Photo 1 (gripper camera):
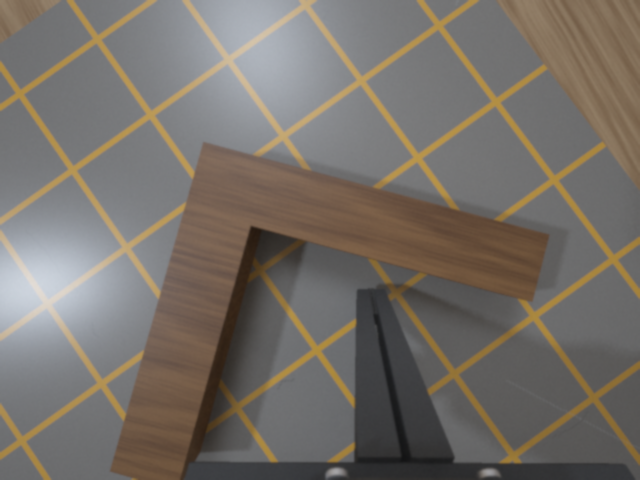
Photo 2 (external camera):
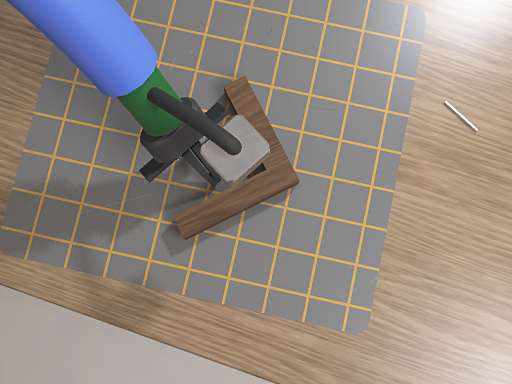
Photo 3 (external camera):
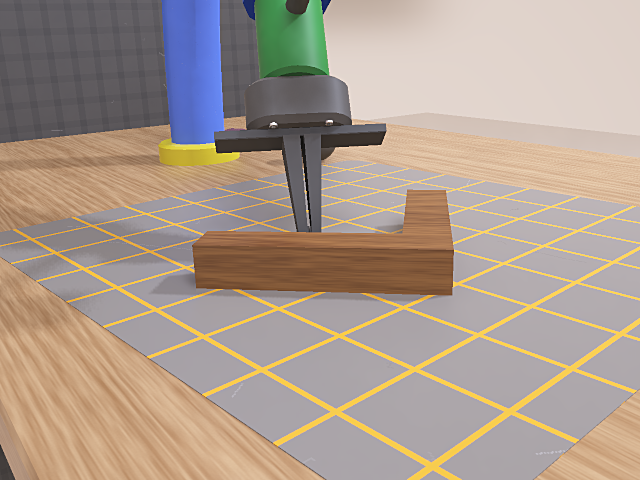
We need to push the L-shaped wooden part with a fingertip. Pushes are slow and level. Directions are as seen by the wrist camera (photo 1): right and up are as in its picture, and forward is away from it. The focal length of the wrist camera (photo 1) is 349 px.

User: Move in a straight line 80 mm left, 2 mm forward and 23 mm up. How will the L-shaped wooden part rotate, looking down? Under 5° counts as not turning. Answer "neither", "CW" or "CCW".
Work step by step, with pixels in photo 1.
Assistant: The push goes from (370, 293) to (186, 239).
In photo 1, it goes mostly left.
The center of mass is at (289, 273).
The push's line passes through the center of mass.
Pushing left, through the center of mass, slides it with almost no turn.
Answer: neither

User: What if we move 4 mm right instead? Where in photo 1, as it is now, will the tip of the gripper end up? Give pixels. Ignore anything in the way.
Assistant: (378, 293)

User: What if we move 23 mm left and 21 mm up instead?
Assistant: (316, 245)
